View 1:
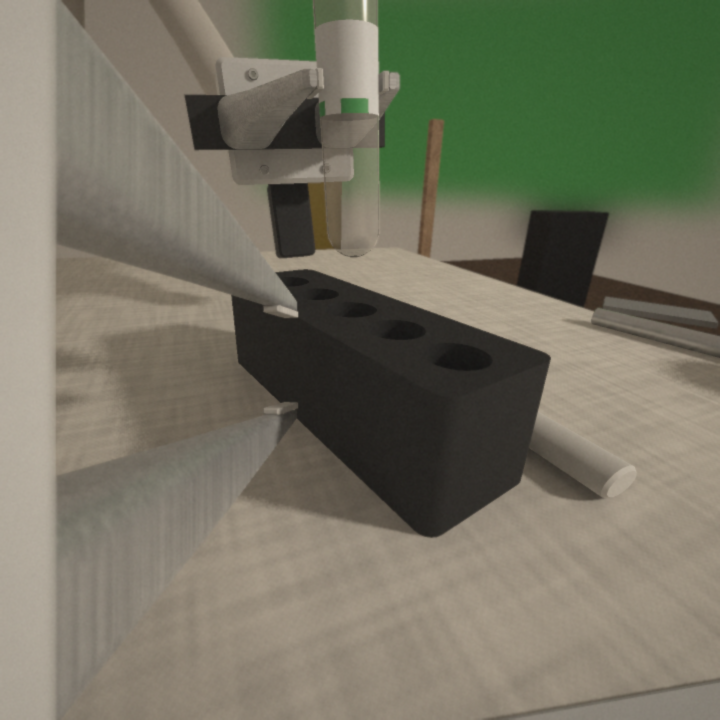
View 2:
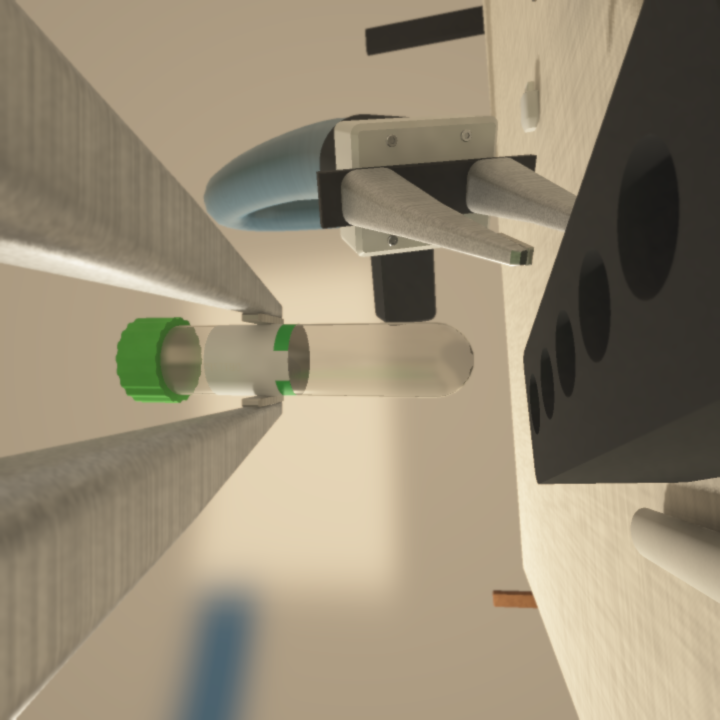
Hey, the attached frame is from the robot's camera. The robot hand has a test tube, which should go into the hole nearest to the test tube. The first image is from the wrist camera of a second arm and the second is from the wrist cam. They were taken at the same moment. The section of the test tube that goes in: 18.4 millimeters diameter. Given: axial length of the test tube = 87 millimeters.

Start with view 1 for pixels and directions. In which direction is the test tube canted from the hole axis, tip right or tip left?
Right
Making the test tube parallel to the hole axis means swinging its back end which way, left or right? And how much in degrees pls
4° right
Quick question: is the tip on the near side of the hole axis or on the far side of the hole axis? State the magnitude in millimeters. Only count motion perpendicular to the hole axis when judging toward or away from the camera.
2 mm to the near side
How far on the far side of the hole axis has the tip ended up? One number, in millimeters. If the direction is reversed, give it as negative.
-2
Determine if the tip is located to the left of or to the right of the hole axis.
Right
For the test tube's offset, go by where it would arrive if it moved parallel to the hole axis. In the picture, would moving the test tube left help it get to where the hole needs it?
Yes
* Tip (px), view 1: (354, 256)
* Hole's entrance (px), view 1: (351, 309)
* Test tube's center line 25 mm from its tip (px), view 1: (351, 180)
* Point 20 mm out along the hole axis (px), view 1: (352, 256)
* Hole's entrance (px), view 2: (564, 353)
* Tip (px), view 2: (473, 359)
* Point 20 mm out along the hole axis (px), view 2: (474, 358)
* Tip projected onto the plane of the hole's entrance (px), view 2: (563, 354)
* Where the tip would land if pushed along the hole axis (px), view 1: (353, 310)
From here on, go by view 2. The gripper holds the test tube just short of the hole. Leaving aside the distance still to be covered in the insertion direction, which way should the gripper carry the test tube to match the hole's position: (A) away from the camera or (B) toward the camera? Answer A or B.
B
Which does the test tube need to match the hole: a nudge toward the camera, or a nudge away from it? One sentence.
It needs a nudge toward the camera.
